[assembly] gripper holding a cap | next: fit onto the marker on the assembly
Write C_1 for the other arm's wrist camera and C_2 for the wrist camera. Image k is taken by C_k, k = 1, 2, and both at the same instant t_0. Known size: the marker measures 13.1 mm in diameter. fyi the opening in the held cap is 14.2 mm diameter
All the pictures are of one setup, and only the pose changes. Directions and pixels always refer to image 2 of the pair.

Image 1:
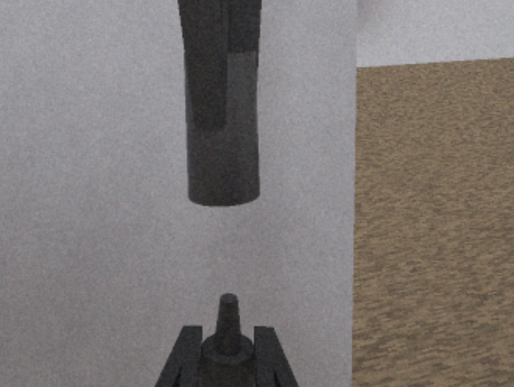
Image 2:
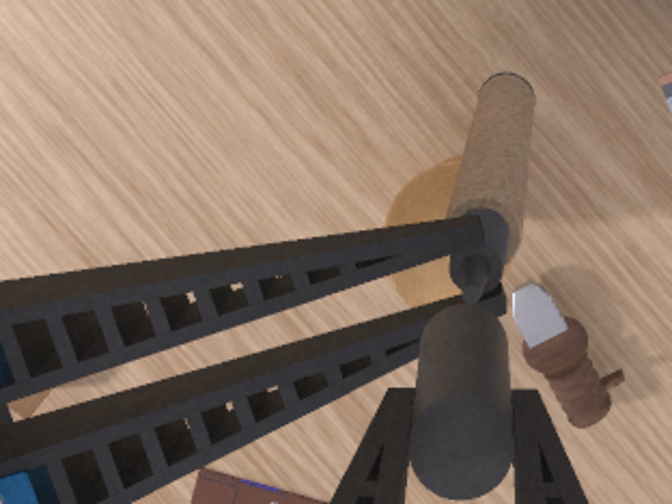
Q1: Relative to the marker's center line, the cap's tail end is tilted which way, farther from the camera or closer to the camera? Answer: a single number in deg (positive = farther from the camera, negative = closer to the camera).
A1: -6
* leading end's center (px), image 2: (464, 346)

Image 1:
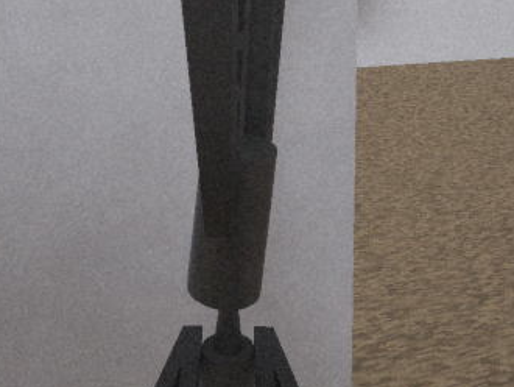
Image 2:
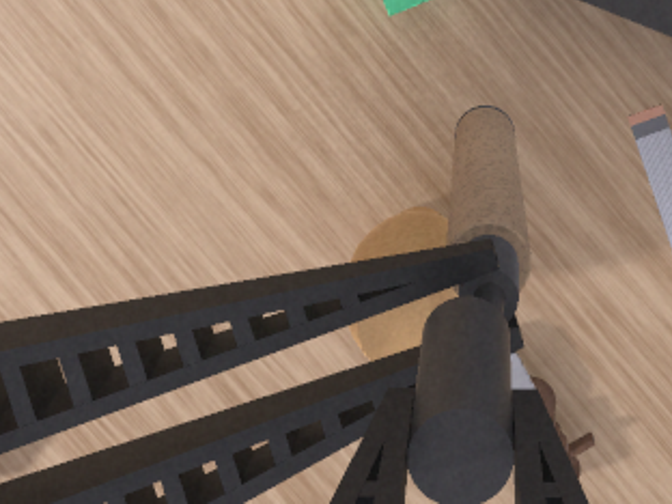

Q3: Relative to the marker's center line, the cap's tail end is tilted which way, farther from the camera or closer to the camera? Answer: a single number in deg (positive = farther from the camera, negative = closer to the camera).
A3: 6
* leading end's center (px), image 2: (466, 336)
